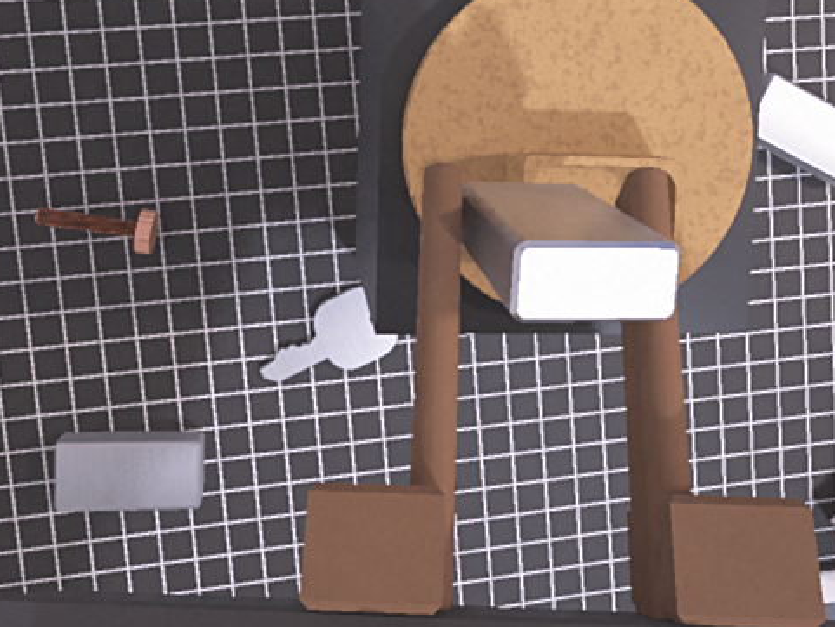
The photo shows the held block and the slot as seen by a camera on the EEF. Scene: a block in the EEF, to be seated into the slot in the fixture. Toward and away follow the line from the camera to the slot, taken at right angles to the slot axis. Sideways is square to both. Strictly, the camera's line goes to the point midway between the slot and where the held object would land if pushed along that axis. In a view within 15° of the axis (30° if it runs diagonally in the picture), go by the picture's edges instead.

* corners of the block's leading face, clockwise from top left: [462, 185], [576, 187], [572, 237], [459, 236]
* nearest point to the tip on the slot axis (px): [622, 216]

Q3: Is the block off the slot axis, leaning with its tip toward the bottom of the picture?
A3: no
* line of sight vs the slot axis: 20°
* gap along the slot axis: 8.9 mm

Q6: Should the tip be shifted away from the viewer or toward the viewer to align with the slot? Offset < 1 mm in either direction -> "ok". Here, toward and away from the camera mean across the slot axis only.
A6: away
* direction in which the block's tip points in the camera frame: [-0.14, -0.19, 0.97]
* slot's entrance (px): [604, 210]
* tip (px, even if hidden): [518, 211]
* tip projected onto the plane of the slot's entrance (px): [506, 205]
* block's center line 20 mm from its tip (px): [553, 242]
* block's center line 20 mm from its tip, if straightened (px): [552, 227]

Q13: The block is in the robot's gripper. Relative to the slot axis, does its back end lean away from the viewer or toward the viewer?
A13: away
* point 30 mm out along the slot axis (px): [675, 234]
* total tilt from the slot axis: 6°
